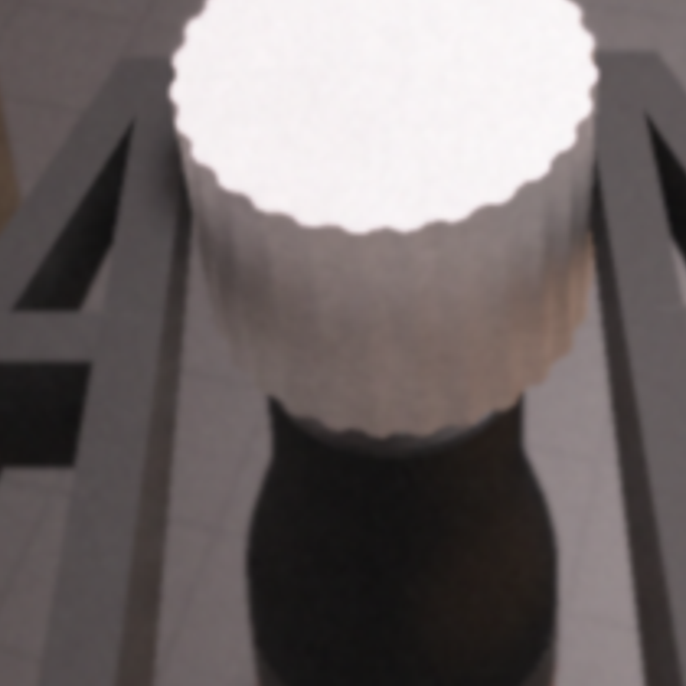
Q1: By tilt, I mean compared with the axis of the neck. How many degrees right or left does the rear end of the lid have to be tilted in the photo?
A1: 2° right.

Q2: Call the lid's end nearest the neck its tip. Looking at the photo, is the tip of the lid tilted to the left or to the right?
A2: To the right.

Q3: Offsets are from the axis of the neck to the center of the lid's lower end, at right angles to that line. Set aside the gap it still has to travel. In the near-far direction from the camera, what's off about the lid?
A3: It's too near the camera.

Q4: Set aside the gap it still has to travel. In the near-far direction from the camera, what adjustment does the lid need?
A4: Move it farther from the camera.

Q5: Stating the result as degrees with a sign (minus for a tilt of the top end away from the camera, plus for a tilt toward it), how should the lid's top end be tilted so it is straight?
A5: -3°

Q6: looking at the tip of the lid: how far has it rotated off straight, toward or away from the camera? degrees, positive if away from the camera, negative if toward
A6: +3°
